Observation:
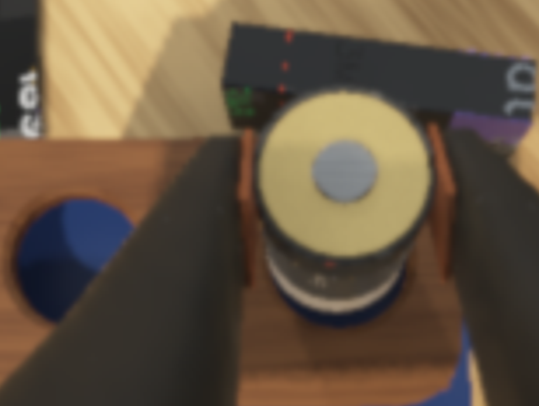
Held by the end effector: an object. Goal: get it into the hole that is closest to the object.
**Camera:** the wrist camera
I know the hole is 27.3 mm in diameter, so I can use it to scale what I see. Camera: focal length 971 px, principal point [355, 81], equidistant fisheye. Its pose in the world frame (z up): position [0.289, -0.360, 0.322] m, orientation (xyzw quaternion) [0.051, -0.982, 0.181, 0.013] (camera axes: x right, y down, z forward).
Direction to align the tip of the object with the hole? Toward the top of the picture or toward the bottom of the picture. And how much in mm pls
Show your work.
Tip at [335, 242], hole at [339, 258]
Gap along the axis ≈ 6.8 mm
Pushed straight in, it lands at [335, 249]
Its miss has a component of 8.5 px toward the top of the picture
Scale that way ≈ 5.02 px/mm
Offset = 8.5 / 5.02 = 1.7 mm
=> down, 1.7 mm
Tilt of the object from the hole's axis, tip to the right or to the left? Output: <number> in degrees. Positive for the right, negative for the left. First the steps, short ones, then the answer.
Tip at [335, 242]
50 mm back along its center line: [344, 172]
If it were straight, that would be at [344, 172]
The difference has a component of 0.0 px to the right
At about 7.21 px/mm, that's 0.0 / 7.21 = 0.0 mm
Its upper end leans asin(0.0 / 50) = 0° that way
=> 0
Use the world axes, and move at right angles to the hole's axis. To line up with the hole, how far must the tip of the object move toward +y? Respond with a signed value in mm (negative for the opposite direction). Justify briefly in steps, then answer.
Move to the right ≈ 0.9 mm, along [-1.00, -0.10, 0.00]
Move toward the bottom of the picture ≈ 1.7 mm, along [-0.10, 1.00, 0.00]
y: 0.9 × -0.1 + 1.7 × 1.0 = 1.6 mm
=> 1.6
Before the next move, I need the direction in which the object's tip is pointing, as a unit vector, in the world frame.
[0.00, 0.00, -1.00]
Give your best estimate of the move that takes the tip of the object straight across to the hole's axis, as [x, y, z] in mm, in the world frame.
[-1.1, 1.6, 0.0]
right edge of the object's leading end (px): [404, 243]
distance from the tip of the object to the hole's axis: 1.9 mm
